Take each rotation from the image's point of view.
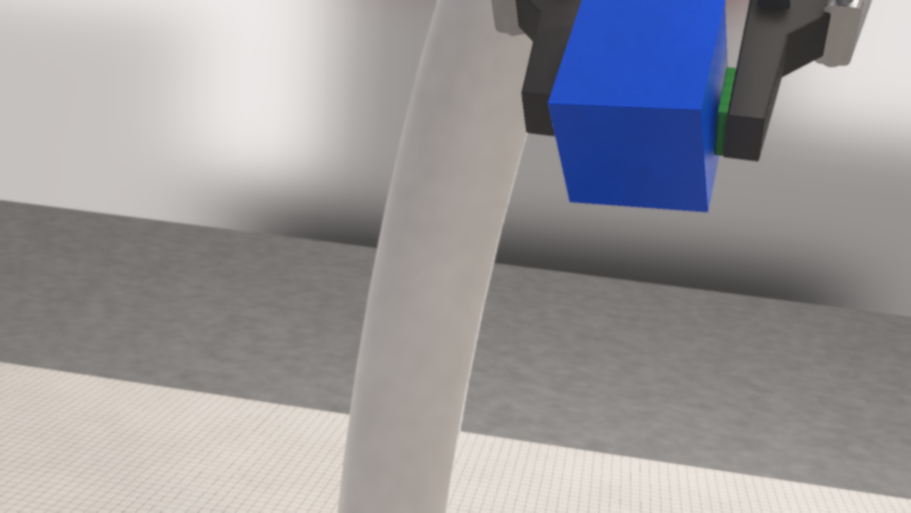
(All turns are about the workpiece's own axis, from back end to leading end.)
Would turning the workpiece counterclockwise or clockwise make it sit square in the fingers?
clockwise
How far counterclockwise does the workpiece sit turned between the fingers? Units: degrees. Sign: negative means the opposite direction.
+6
